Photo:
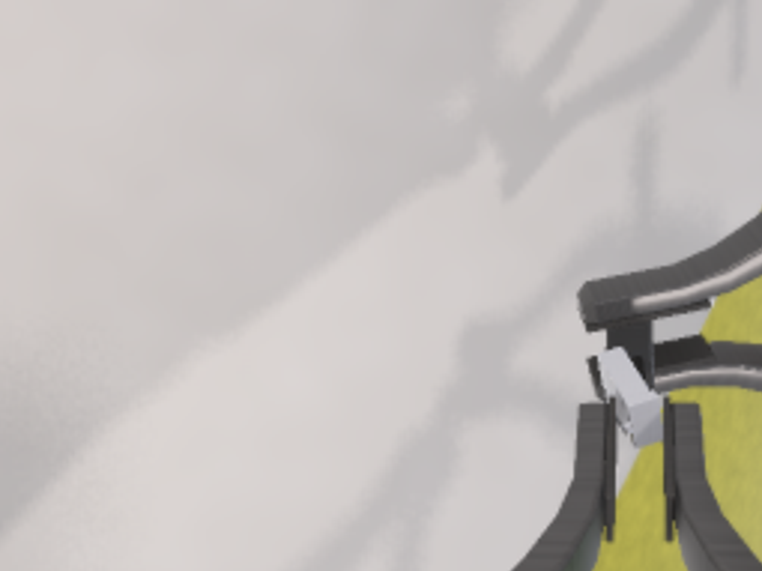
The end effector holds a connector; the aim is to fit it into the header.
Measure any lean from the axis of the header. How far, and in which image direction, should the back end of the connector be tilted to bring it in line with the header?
20° to the left
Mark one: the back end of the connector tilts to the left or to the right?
right
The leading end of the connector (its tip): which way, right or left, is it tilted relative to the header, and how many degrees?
Left, 20°
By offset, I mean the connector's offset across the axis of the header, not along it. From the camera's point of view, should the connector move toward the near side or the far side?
Toward the far side.
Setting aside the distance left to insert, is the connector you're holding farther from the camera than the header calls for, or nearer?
Nearer
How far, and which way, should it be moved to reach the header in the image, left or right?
3.2 mm right
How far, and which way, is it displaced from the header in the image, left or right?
3.2 mm left
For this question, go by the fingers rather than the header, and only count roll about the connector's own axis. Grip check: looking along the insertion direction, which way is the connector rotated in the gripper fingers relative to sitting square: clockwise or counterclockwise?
Counterclockwise
